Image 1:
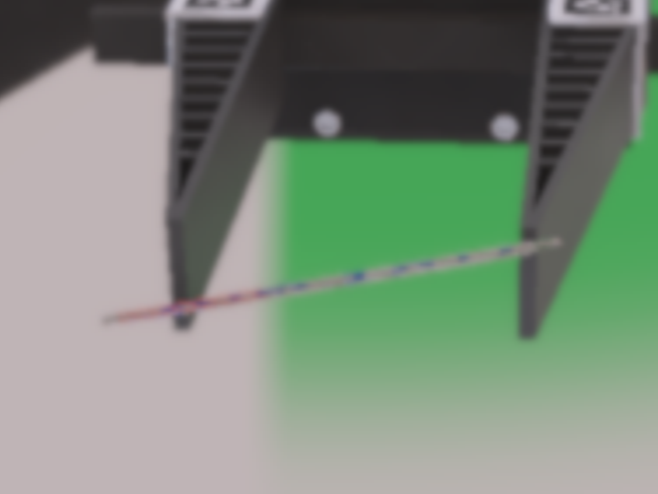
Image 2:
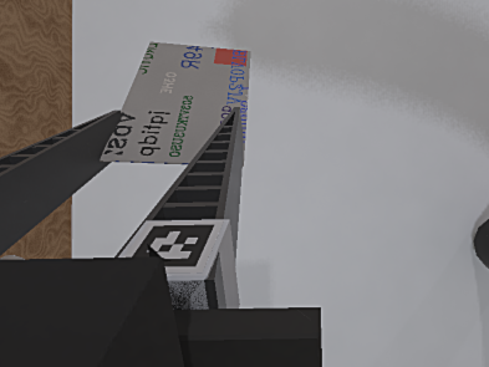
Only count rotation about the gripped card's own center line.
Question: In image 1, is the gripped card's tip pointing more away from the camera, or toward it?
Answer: toward
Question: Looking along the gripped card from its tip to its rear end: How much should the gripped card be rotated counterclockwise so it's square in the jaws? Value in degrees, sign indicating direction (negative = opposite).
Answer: -11.2
